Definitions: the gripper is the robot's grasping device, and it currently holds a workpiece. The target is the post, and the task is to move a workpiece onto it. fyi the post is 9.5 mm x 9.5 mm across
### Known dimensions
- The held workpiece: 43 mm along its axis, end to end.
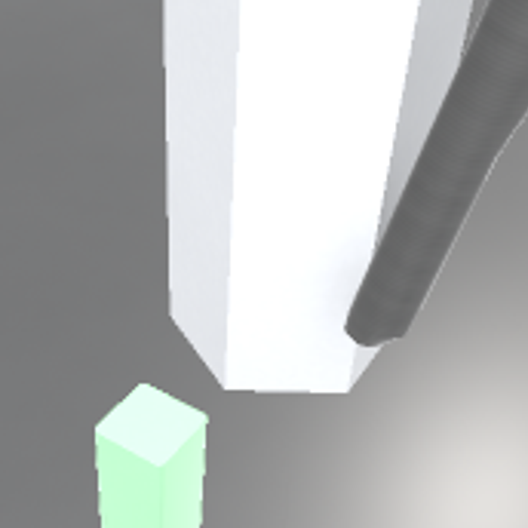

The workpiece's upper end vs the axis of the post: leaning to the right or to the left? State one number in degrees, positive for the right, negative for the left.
-1
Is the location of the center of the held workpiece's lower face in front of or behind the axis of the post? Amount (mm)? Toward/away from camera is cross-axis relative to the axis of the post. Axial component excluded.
0.0 mm
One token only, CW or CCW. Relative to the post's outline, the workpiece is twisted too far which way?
CCW
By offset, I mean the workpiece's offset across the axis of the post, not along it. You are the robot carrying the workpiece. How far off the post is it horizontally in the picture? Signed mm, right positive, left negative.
+13.4 mm
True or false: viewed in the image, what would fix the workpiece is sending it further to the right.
False
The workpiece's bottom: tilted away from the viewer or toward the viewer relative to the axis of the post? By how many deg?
Away, 2°
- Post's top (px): (151, 423)
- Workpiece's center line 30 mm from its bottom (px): (313, 31)
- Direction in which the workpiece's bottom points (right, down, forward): [0.03, 0.60, 0.80]
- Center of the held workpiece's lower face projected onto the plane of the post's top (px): (269, 430)
